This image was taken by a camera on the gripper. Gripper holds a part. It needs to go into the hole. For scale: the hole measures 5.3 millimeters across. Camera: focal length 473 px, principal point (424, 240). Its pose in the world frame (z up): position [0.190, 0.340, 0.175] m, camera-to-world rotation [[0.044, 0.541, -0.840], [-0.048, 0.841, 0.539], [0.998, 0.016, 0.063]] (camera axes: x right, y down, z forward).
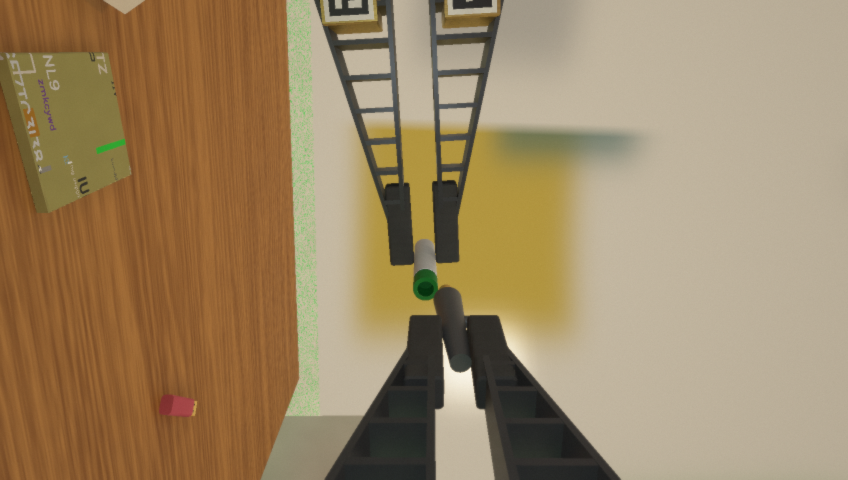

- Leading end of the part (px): (445, 290)
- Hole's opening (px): (425, 289)
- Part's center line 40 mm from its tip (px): (460, 362)
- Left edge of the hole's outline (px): (417, 289)
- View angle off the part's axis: 26 deg
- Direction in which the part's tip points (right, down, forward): [-0.05, -0.33, 0.94]
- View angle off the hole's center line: 24 deg
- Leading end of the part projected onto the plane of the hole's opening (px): (445, 289)
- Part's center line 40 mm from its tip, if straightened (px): (454, 360)

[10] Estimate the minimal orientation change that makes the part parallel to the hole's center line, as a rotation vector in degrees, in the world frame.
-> [1, 2, -1]

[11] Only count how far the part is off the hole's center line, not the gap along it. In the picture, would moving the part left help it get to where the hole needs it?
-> Yes

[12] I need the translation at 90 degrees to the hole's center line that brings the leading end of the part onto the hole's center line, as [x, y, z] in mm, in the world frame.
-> [-0.2, 0.3, -6.4]

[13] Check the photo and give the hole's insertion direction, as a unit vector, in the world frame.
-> [-0.97, 0.25, 0.05]

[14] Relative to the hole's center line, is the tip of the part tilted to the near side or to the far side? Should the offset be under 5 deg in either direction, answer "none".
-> none

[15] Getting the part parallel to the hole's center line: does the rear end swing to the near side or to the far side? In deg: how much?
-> Near side, 1 deg

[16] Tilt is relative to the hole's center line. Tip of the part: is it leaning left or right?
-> Left.

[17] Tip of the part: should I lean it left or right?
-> Right.

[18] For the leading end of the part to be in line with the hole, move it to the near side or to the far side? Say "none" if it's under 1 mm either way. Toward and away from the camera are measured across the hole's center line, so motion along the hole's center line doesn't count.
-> none

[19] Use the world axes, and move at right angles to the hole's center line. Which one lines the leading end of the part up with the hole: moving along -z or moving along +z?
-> -z

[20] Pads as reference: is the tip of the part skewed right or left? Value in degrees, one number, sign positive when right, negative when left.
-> -4
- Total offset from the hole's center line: 6.4 mm
